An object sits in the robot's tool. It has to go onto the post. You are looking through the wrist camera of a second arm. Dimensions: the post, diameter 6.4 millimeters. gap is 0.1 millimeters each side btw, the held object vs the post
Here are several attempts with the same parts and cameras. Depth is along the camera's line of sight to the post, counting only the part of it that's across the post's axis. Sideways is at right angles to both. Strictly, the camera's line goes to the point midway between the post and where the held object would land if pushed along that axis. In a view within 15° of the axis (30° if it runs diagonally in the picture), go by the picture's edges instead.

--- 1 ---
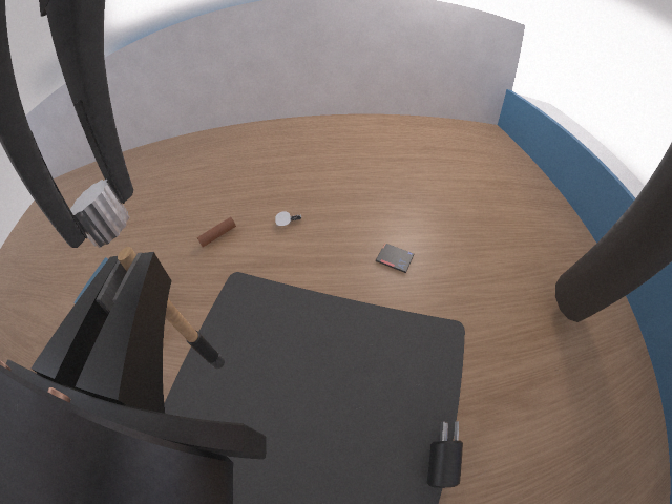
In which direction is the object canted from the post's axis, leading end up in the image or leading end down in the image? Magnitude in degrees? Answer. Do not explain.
5° up

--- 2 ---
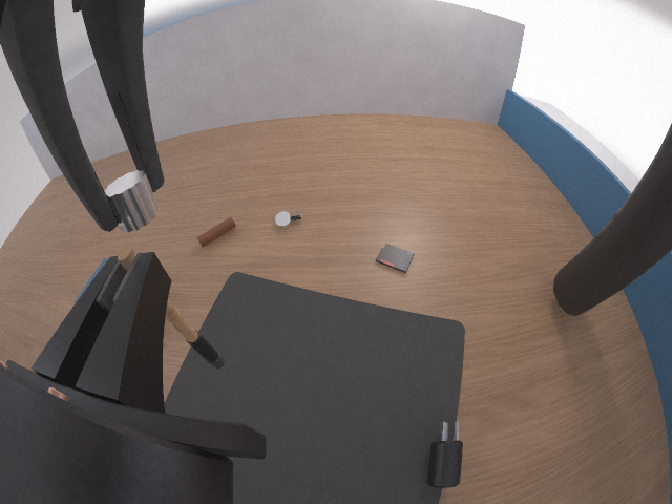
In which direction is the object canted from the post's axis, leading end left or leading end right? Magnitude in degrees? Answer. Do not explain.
3° left

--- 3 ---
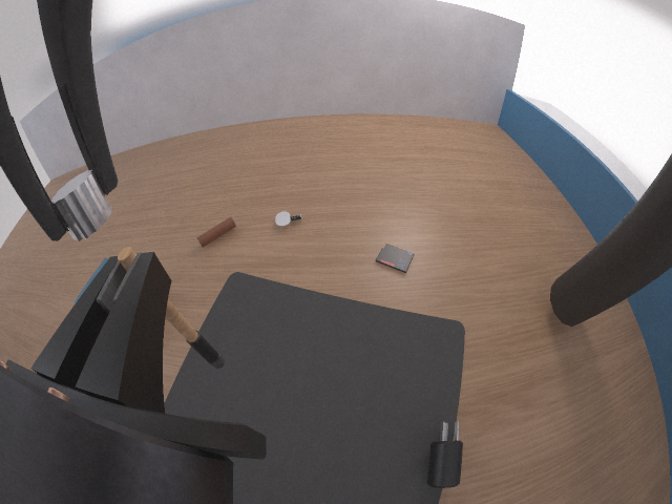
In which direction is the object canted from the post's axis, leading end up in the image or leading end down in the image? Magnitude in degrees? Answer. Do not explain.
0°

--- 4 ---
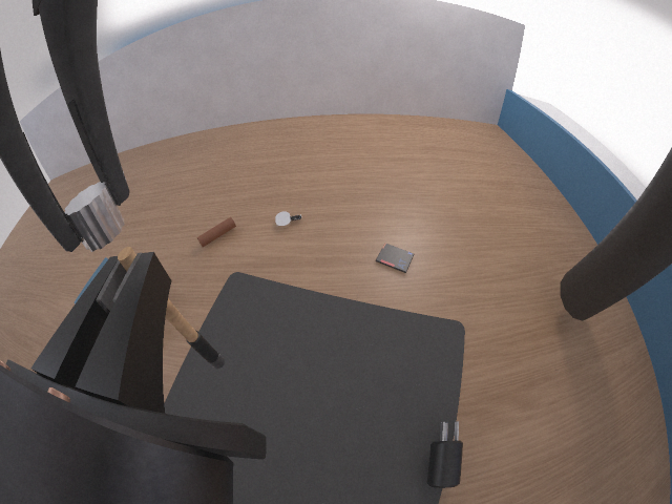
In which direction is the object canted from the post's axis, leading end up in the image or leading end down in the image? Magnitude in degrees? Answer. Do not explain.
1° down

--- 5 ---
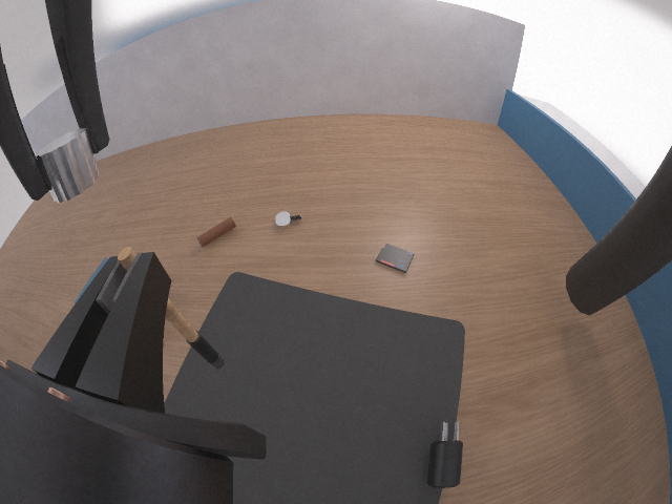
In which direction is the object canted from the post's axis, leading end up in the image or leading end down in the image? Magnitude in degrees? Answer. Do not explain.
6° down

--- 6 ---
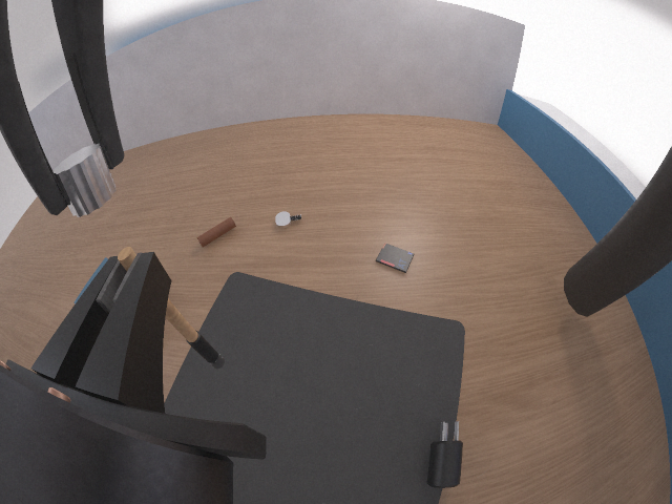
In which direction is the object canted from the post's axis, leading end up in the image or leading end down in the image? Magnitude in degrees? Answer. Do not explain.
3° down

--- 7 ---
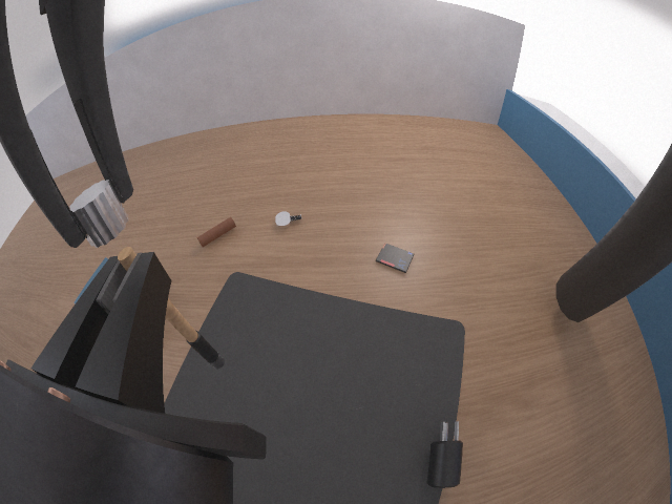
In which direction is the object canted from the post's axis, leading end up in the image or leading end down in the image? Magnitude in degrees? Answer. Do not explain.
0°

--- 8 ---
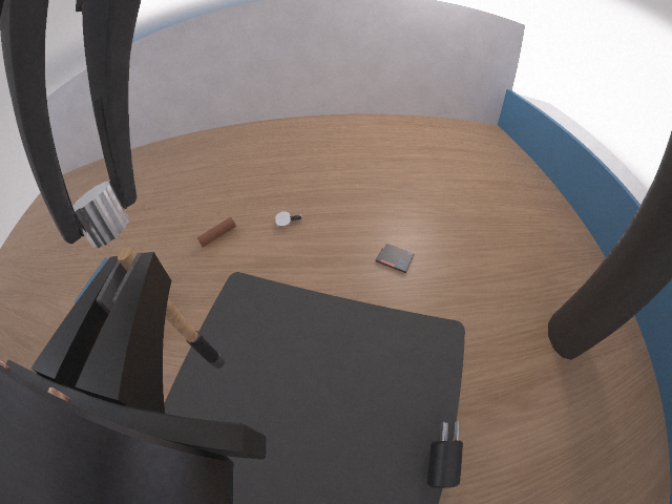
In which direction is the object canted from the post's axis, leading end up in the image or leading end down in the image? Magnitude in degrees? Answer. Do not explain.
0°
